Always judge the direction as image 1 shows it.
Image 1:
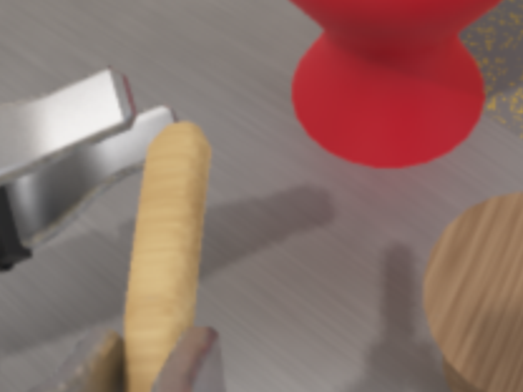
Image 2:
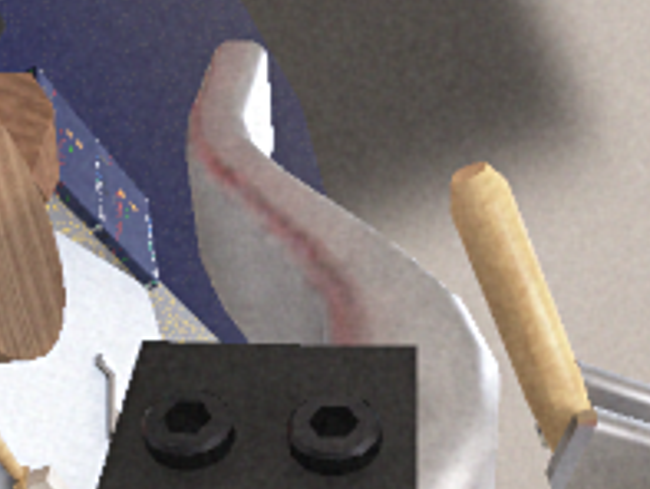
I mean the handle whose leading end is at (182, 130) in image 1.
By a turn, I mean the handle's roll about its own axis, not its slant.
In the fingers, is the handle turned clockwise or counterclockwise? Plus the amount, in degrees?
Counterclockwise, 8 deg

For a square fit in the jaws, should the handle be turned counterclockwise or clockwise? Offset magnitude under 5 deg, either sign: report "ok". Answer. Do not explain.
Clockwise
